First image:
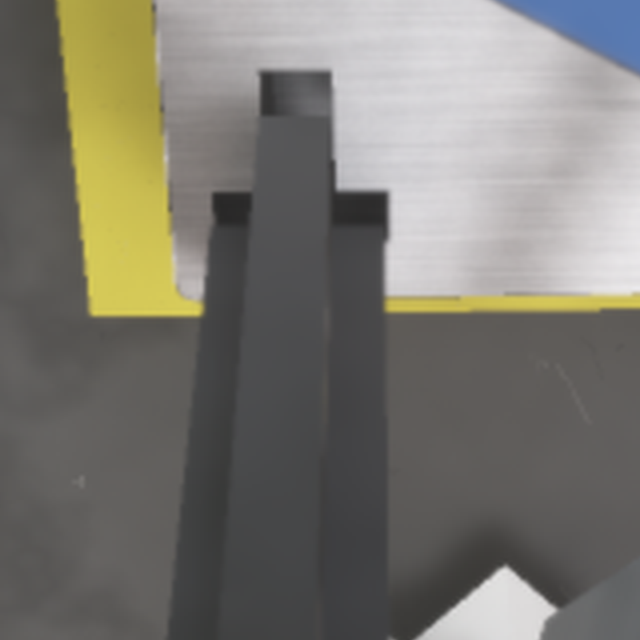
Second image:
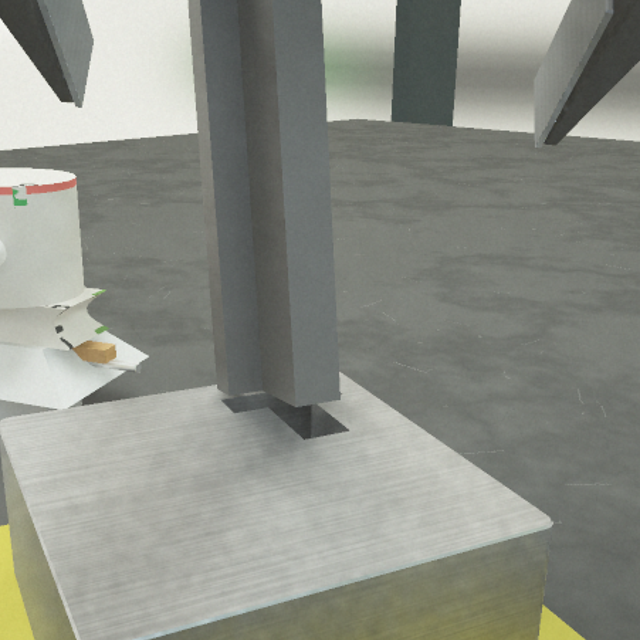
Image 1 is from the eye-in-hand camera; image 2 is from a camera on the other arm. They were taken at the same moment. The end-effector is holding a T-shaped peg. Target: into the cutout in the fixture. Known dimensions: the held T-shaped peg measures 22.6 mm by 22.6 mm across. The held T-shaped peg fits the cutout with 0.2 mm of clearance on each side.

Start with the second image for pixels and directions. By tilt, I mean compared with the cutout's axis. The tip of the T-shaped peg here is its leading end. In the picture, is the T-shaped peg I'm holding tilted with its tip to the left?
No

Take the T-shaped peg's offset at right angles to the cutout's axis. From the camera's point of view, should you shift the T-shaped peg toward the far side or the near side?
The near side

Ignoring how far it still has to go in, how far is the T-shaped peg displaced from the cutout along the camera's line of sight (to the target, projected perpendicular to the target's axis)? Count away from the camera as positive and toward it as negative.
+4 mm

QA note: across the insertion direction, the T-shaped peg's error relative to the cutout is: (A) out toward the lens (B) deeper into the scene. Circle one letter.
B

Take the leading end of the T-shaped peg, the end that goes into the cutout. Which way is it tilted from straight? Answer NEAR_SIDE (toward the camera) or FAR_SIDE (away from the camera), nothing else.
NEAR_SIDE

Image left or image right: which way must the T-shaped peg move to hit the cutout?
Image right

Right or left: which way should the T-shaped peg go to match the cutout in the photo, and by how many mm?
Right, 1 mm

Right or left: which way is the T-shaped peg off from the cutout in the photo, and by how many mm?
Left, 1 mm
